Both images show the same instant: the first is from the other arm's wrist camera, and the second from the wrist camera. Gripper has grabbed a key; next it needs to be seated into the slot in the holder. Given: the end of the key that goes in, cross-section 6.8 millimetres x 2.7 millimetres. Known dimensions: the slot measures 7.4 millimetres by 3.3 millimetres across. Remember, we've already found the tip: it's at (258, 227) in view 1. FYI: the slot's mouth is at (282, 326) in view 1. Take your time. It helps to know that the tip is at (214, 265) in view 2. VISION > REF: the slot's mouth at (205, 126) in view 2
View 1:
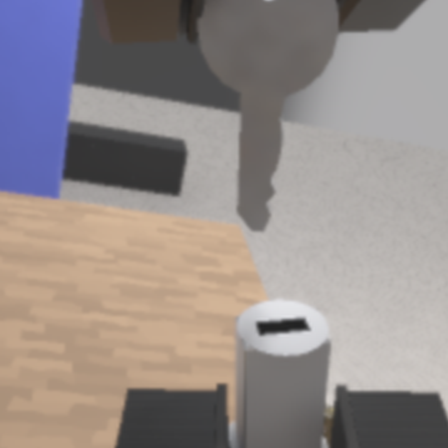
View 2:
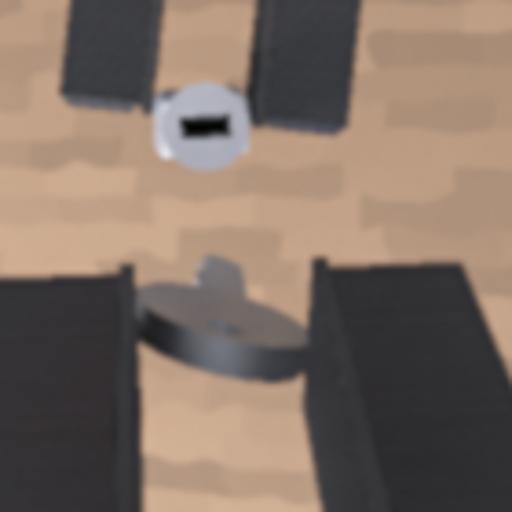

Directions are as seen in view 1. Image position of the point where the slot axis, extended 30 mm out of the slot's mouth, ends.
(292, 122)

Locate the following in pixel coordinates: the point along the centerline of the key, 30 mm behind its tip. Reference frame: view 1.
(268, 35)

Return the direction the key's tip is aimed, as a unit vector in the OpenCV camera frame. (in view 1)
[-0.02, 0.89, 0.46]

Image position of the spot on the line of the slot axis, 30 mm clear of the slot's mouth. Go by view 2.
(216, 137)

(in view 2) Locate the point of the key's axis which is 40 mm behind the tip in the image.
(221, 354)

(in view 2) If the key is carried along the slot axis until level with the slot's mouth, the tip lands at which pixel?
(212, 258)

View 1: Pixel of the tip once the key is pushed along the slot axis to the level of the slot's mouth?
(257, 257)

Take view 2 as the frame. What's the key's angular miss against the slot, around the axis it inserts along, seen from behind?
17 degrees clockwise

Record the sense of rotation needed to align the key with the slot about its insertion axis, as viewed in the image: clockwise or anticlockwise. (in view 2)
anticlockwise

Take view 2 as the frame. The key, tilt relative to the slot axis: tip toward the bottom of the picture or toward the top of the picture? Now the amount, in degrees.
up, 2°

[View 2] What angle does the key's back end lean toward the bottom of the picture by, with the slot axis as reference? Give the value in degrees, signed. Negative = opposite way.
2

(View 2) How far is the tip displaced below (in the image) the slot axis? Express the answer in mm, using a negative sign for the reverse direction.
19.0

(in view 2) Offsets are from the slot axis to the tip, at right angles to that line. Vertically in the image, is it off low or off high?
Low

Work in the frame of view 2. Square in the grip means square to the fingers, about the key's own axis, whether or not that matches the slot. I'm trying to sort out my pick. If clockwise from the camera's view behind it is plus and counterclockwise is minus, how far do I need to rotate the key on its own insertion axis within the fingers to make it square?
-15°

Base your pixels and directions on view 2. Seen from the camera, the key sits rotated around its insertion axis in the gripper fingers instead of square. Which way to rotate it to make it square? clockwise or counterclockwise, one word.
counterclockwise

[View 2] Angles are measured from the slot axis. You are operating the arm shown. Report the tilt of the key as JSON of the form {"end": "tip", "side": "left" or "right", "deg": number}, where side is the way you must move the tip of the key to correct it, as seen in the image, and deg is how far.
{"end": "tip", "side": "left", "deg": 2}
